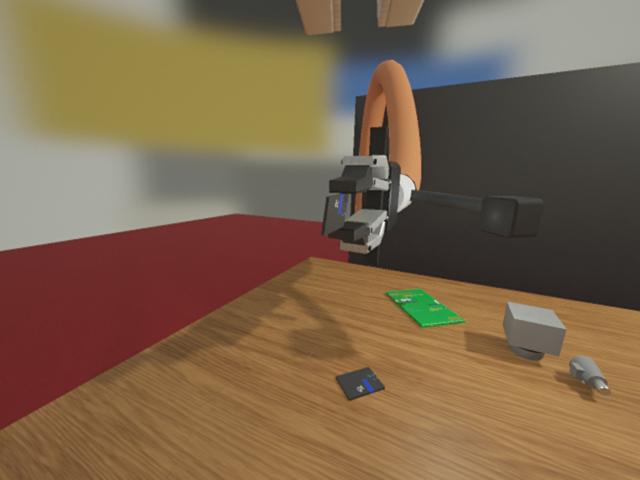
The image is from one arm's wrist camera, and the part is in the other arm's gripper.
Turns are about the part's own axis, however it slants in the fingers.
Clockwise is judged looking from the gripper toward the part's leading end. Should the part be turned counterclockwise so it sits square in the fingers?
No
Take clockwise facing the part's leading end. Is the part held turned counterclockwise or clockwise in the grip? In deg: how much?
Clockwise, 8 deg
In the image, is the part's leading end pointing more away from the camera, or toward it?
Toward
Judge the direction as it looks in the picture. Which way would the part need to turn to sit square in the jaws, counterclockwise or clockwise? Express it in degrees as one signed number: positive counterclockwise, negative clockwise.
8
